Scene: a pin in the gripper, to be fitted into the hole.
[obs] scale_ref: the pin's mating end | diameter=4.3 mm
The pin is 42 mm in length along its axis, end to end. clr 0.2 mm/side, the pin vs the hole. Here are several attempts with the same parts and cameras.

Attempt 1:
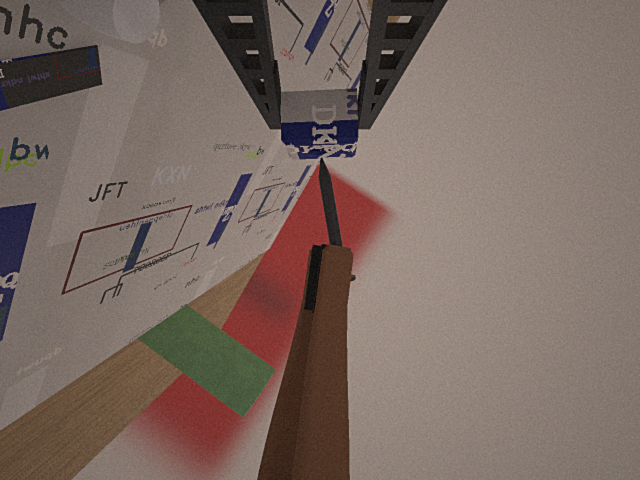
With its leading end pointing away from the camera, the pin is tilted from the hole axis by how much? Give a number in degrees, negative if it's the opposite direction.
-7
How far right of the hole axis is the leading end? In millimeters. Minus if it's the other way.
1
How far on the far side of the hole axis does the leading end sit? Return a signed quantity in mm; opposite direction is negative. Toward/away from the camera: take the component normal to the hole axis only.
2
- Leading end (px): [321, 157]
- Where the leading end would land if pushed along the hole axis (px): [321, 153]

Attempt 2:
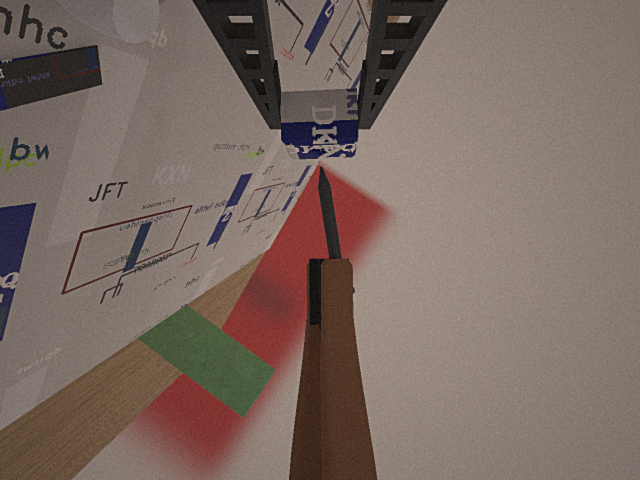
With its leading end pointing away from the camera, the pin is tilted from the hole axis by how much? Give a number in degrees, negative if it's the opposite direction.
-9
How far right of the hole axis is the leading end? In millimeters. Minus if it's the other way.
1
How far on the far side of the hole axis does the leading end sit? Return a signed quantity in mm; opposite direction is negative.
-3
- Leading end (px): [321, 166]
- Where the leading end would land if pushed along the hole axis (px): [320, 149]

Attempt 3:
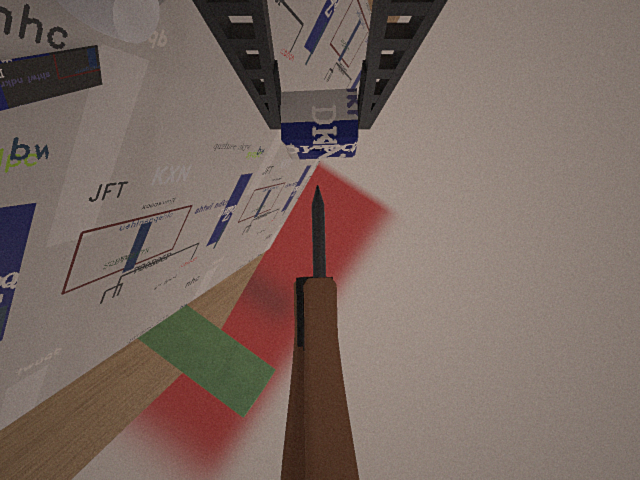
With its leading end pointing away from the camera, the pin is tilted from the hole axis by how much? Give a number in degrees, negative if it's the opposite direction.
0
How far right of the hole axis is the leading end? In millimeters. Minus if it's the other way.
0
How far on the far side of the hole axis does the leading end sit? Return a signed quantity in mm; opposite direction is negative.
0
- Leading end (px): [317, 185]
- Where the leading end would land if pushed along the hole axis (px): [316, 151]

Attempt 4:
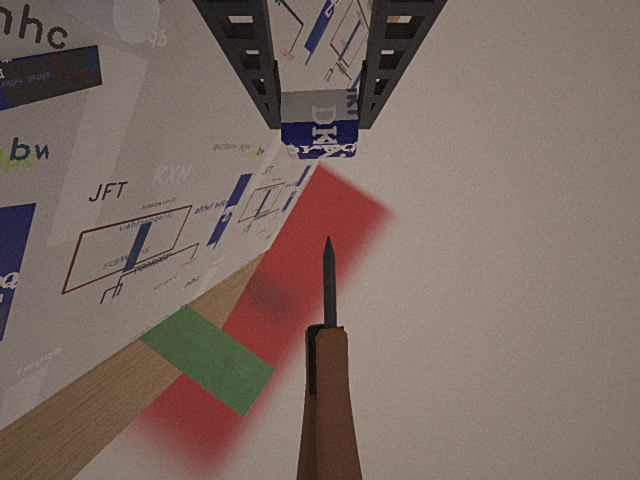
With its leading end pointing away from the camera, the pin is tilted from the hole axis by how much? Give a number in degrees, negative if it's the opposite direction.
0
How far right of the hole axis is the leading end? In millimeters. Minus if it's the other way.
3
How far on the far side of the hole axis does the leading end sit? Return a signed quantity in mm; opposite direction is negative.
3
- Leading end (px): [328, 235]
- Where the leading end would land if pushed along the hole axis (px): [326, 154]

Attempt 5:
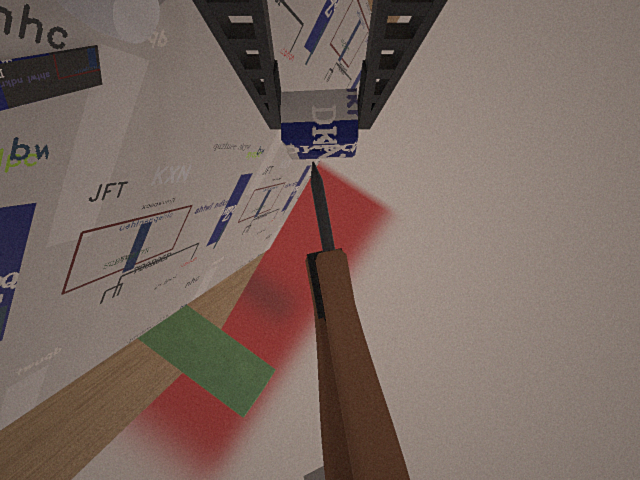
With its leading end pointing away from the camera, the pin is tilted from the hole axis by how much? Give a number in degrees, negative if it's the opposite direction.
-5
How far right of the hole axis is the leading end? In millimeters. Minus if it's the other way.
-1
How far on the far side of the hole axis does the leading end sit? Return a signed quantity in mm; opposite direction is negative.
1
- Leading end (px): [313, 161]
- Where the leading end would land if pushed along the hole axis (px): [312, 153]

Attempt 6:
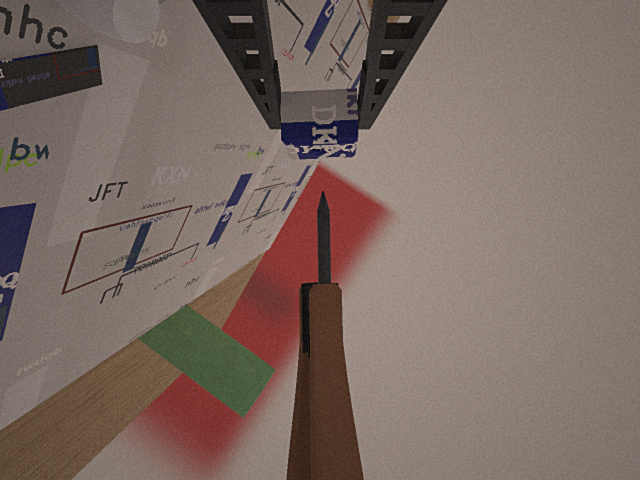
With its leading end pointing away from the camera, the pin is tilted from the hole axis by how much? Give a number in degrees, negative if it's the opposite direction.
-1
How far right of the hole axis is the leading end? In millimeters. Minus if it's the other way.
2
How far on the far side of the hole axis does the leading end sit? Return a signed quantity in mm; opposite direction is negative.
0
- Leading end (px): [323, 191]
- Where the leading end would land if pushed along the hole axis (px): [322, 151]
